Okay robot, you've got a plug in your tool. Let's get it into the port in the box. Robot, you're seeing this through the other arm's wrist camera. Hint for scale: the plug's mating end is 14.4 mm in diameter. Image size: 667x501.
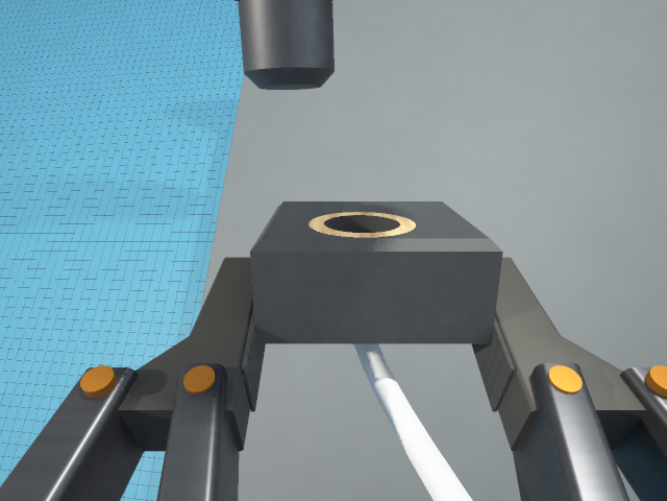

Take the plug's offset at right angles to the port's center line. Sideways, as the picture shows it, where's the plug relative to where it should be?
Too far left
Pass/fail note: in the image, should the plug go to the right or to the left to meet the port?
To the right
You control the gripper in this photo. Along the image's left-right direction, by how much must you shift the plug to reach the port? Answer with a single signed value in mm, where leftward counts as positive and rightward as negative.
-13 mm
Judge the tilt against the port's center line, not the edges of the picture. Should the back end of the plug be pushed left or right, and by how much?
Right, 1.7°
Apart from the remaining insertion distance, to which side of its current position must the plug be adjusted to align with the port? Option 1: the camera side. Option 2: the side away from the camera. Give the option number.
2
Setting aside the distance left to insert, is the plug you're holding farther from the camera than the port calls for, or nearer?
Nearer
